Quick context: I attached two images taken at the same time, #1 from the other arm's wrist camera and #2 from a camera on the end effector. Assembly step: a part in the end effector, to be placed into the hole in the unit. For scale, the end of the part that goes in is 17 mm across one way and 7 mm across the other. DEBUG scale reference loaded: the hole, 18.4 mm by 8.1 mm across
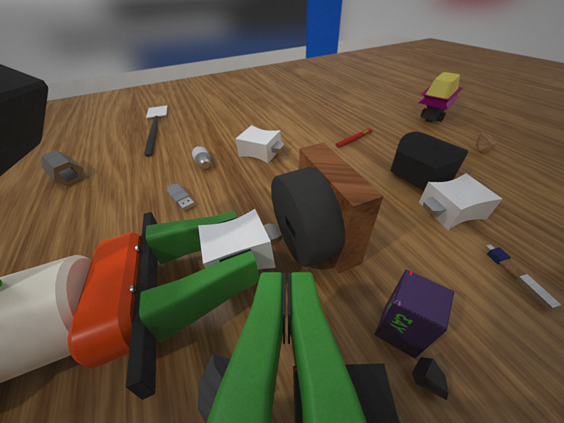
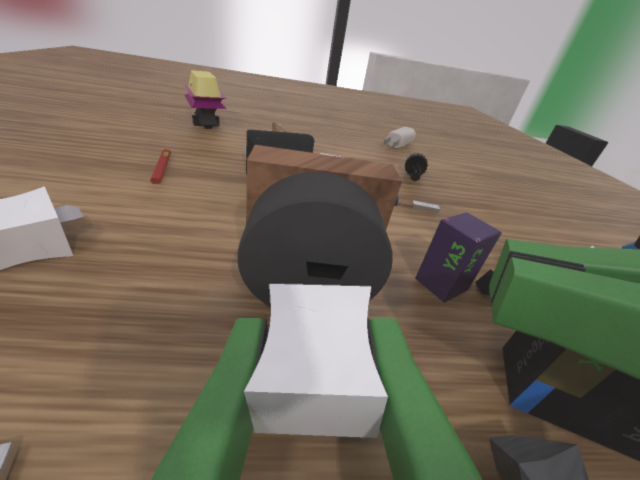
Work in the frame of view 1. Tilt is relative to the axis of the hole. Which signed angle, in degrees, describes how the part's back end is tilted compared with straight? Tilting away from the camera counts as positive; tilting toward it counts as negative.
+2°
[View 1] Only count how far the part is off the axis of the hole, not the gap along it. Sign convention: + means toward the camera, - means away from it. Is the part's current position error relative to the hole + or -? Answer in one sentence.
The error is -.
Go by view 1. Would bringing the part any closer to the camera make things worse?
No
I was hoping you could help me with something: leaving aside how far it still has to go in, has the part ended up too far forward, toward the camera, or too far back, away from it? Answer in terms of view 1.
back
